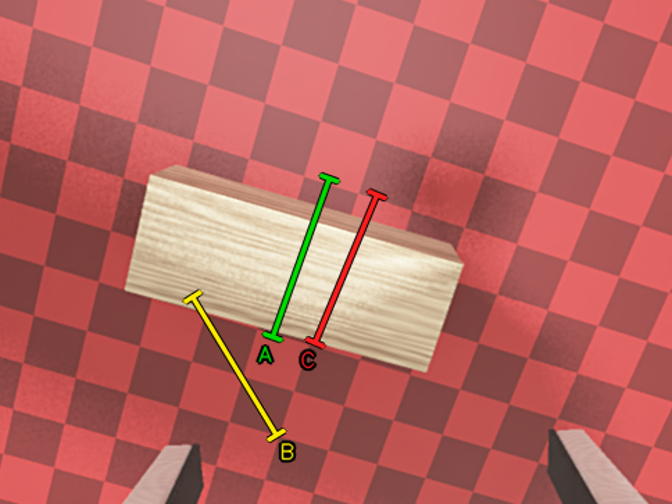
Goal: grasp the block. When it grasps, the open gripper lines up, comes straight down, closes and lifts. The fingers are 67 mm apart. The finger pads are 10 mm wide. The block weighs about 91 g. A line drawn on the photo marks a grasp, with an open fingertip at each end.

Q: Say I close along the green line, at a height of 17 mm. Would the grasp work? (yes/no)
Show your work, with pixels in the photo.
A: Open fingertips: (272, 336) and (329, 178)
Way in: clear.
The fingers overlap it by 13 mm from their tips.
Width at the pads: 43 mm
Once gripped, the pads press on it head-on.
Weight: about 91 g
Center of mass: (297, 265), 1 mm horizontally from the middle of where it's gripped
The pads can hold that.
Answer: yes
